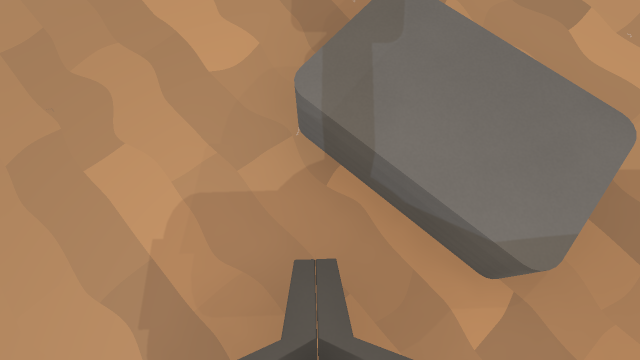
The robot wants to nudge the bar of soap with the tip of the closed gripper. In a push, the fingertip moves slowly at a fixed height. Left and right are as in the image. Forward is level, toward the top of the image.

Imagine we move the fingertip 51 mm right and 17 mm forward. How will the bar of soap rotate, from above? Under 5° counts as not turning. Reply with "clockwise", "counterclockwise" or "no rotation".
counterclockwise

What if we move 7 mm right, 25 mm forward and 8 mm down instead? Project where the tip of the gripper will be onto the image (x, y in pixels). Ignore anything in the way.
(336, 205)

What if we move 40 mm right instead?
(461, 286)
